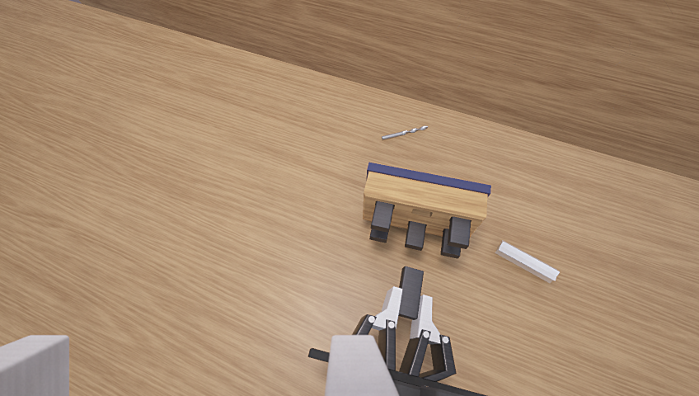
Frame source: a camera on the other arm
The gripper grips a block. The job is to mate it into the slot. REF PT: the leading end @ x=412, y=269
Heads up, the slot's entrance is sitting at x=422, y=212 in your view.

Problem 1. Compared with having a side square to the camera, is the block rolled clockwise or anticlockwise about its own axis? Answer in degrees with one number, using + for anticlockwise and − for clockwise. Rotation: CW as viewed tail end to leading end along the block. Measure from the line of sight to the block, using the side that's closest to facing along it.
-16
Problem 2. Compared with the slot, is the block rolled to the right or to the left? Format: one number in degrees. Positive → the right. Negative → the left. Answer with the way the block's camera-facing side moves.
10
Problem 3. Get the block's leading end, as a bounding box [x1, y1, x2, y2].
[401, 265, 424, 273]
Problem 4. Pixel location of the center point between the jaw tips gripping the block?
x=409, y=294
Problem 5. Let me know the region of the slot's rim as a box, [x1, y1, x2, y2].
[411, 208, 433, 217]
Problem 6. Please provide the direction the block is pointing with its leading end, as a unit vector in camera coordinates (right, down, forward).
[0.23, -0.86, 0.46]
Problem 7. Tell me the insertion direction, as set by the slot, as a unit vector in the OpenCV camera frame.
[0.23, -0.86, 0.46]
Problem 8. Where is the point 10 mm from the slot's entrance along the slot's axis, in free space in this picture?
x=420, y=222
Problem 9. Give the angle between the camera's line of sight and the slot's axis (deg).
63 deg
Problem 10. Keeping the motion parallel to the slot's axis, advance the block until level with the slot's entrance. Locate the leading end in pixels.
x=421, y=212
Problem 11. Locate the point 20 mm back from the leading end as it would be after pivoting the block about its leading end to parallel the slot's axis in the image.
x=409, y=293
